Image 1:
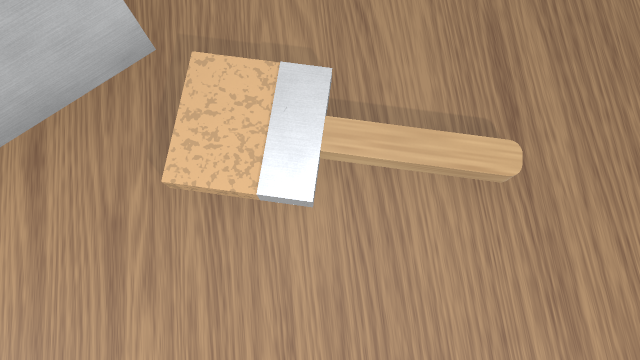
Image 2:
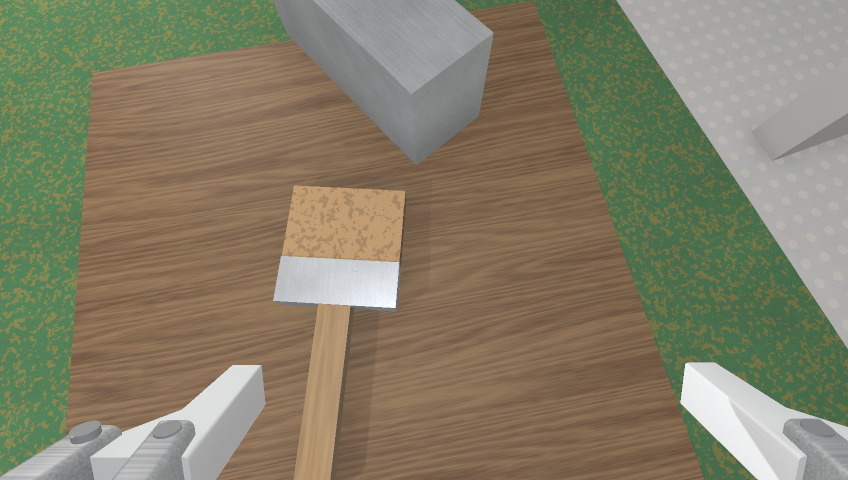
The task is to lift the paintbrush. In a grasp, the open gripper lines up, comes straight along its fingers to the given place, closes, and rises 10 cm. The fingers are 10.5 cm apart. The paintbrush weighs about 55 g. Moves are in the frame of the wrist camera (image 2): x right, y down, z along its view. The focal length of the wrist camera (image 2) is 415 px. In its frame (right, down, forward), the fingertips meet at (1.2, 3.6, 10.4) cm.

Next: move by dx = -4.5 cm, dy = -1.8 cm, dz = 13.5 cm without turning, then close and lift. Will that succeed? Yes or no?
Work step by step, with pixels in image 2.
Open fingertips: (275, 272) and (458, 270)
Their height above the table: 0.9 cm
Way in: clear.
The fingers overlap it by 0.8 cm from their tips.
Width at the pads: 6.8 cm
Once gripped, the pads press on it head-on.
Weight: about 55 g
Center of mass: (338, 290)
The pads can hold that.
Answer: Yes

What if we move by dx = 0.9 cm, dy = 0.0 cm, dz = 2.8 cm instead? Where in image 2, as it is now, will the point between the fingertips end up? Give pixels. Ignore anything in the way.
(489, 352)

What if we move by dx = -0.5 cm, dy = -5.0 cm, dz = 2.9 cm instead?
(446, 197)

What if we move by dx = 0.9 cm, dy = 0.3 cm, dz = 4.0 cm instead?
(485, 354)
